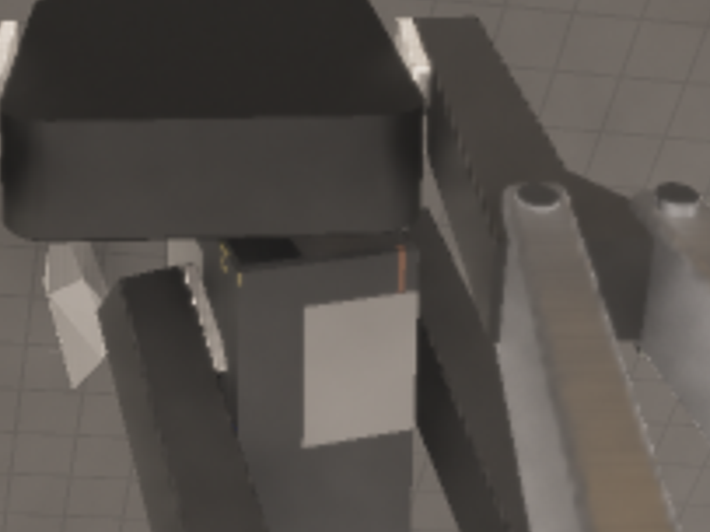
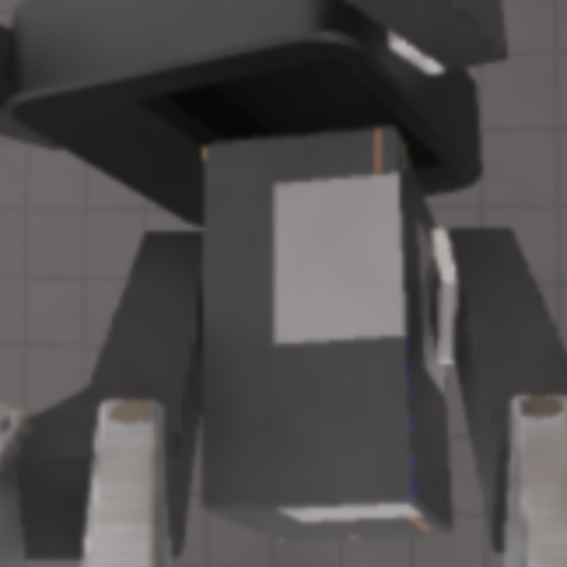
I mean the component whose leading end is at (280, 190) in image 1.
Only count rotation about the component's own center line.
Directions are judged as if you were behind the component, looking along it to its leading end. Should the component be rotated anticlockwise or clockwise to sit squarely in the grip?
clockwise
